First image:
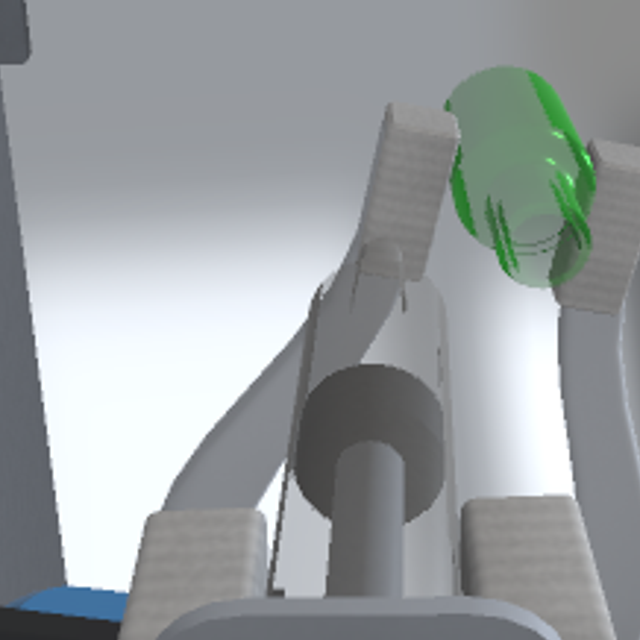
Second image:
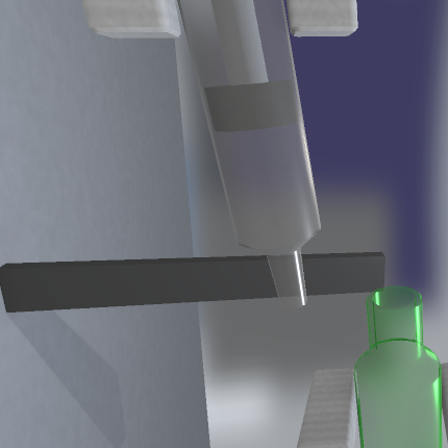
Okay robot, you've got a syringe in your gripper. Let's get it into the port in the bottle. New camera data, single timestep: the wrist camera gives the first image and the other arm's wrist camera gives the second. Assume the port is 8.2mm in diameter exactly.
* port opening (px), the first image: (544,247)
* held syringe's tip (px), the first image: (380,256)
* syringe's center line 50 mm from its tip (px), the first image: (364,579)
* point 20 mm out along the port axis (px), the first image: (576,338)
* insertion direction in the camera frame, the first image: [-0.06, -0.36, 0.93]
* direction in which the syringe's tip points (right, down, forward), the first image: [-0.01, -0.38, 0.92]
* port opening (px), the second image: (393,297)
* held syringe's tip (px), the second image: (294,302)
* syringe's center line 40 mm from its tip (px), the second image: (245,63)
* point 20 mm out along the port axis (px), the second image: (388,195)
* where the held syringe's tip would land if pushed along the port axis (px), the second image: (295,312)
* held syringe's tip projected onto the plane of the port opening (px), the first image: (380,249)
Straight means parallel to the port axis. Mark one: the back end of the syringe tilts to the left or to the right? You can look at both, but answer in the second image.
left
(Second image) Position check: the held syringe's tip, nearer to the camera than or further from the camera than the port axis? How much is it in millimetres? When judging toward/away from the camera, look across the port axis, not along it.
nearer, 1.4 mm
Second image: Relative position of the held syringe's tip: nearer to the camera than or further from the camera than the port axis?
nearer
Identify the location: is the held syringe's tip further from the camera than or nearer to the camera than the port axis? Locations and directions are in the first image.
nearer
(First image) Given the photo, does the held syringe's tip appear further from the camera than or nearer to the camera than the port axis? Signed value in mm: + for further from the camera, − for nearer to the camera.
-3.9
